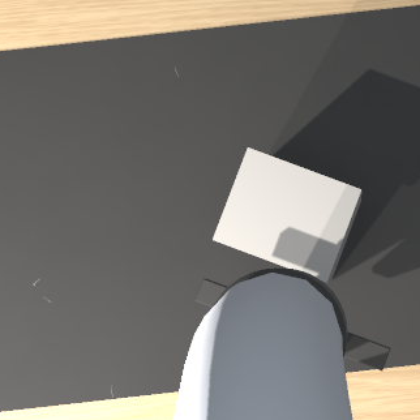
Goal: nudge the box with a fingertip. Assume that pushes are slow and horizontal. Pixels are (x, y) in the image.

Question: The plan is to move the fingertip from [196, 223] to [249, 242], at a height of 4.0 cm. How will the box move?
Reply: It slides, and turns counterclockwise by about 25° (seen from above).
